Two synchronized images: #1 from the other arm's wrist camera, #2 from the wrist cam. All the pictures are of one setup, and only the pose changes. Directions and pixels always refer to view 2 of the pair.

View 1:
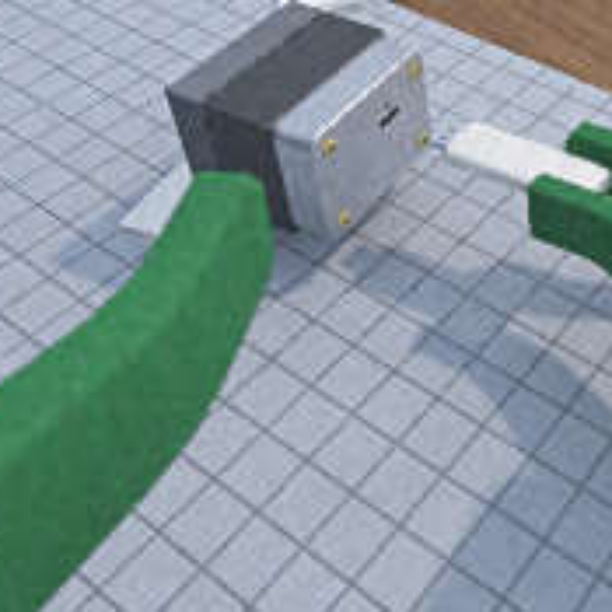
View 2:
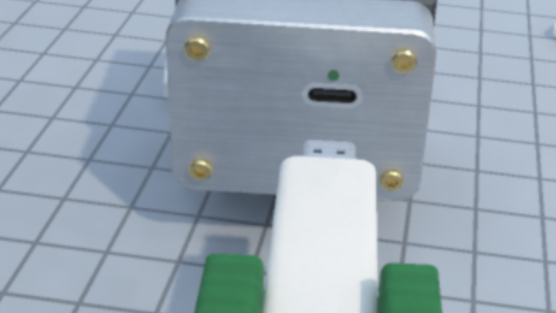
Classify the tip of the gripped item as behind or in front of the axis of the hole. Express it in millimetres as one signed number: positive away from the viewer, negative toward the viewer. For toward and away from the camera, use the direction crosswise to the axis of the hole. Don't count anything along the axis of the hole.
-0.1

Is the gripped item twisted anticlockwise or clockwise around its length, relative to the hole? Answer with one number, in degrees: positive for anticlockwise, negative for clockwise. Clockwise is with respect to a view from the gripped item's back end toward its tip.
0

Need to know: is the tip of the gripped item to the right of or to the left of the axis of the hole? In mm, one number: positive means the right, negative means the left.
0.0
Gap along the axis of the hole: 15.9 mm

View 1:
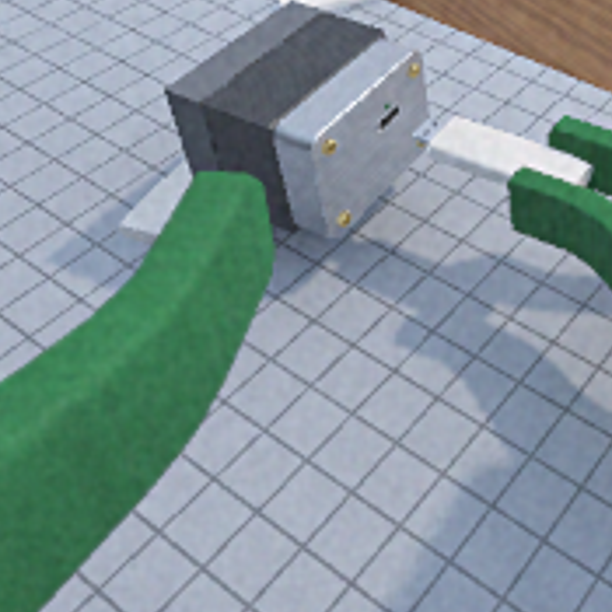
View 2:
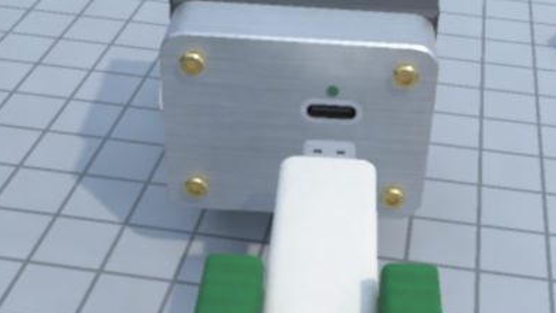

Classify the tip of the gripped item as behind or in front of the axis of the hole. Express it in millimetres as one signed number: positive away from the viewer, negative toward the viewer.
0.0

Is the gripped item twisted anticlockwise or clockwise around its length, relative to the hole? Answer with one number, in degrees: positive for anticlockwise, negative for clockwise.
0

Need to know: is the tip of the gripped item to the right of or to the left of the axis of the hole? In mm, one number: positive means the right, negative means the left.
0.0
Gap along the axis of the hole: 10.5 mm

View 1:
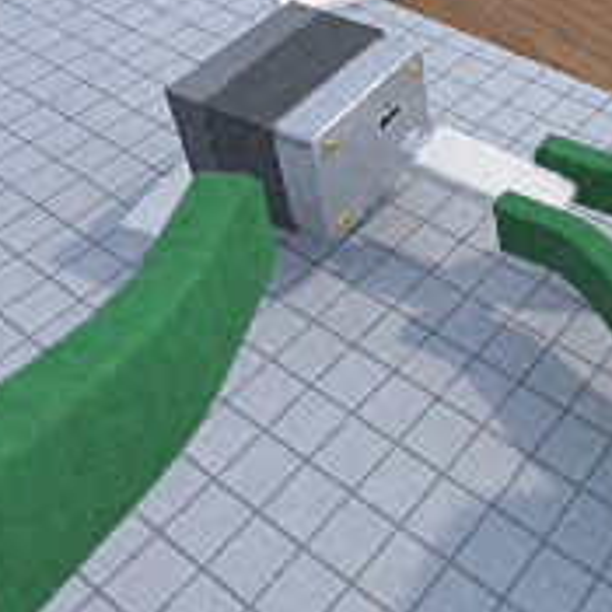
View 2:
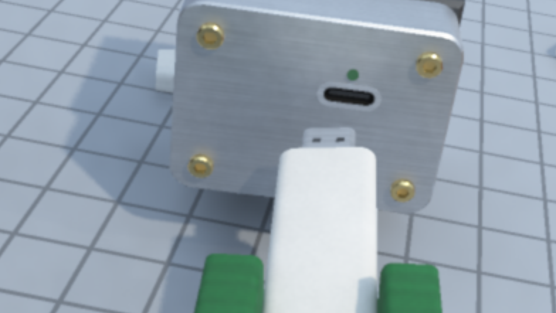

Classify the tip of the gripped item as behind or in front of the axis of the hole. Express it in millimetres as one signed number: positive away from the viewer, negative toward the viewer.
+2.5

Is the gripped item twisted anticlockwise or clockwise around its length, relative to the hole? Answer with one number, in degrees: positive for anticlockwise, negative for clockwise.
+10

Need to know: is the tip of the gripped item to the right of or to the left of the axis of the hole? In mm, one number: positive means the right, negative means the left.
-3.0
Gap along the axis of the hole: 7.6 mm
